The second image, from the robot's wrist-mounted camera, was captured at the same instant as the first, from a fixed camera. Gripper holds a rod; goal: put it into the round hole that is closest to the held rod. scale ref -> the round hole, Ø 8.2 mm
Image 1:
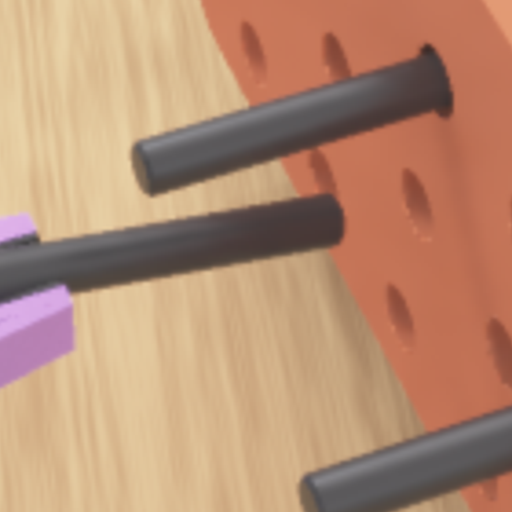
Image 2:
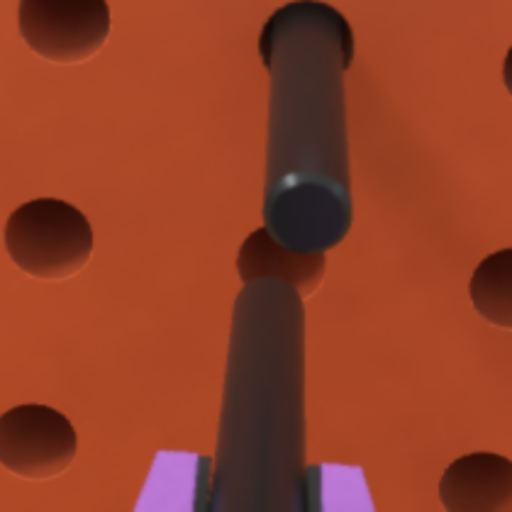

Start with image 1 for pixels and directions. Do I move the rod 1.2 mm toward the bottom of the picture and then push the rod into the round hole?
Not yet. Tilt the rod's tail end 6.5° toward the bottom of the picture and 8.1° further from the camera, pivoting on its tip. Then make that move, and guide it straight in.
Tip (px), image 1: [335, 219]
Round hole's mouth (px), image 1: [416, 205]
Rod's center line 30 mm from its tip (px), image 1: [84, 263]
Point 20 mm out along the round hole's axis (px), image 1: [251, 256]
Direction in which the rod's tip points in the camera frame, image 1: [0.92, -0.14, 0.37]
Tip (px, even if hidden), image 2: [268, 309]
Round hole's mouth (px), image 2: [281, 264]
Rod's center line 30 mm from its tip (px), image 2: [260, 458]
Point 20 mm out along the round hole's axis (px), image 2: [277, 384]
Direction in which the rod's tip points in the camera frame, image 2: [0.04, -0.10, 0.99]
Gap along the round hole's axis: 9.5 mm
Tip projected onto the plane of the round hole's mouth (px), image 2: [270, 257]
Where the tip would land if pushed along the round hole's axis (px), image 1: [413, 194]
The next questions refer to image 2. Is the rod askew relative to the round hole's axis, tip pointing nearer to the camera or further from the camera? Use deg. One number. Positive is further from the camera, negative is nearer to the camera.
+10.4
